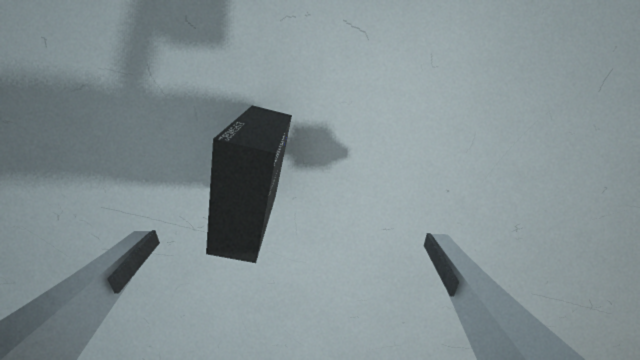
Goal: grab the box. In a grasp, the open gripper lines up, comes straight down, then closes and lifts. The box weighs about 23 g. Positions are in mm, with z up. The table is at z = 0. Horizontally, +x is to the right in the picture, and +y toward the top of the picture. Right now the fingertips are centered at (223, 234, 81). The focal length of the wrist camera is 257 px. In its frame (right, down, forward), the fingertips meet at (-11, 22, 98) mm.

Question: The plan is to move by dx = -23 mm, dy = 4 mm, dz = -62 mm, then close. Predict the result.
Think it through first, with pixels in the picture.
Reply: Open fingertips: (175, 162) and (348, 164)
Their height above the table: 19 mm
Way in: clear.
The fingers overlap it by 45 mm from their tips.
Width at the pads: 26 mm
Once gripped, the pads press on it about 15° from head-on.
Weight: about 23 g
Center of mass: (253, 176), 2 mm horizontally from the middle of where it's gripped
The pads can hold that.
Answer: It's held firmly, and lifts cleanly.
